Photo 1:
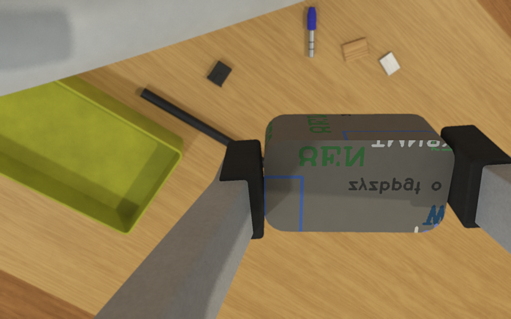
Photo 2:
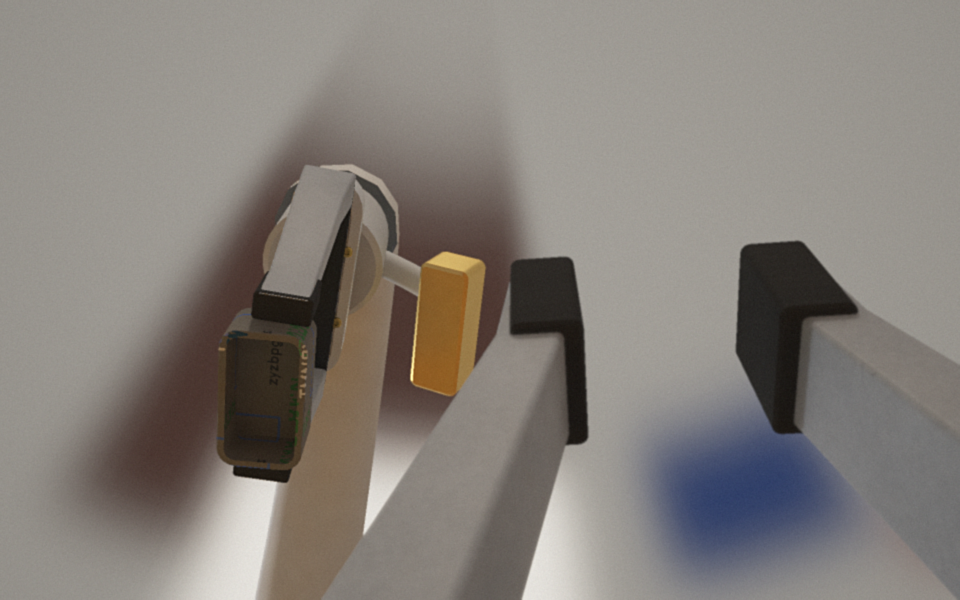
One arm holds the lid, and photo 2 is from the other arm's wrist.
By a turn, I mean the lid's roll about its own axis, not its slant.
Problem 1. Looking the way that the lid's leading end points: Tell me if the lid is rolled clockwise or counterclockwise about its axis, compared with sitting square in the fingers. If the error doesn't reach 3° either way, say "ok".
Clockwise
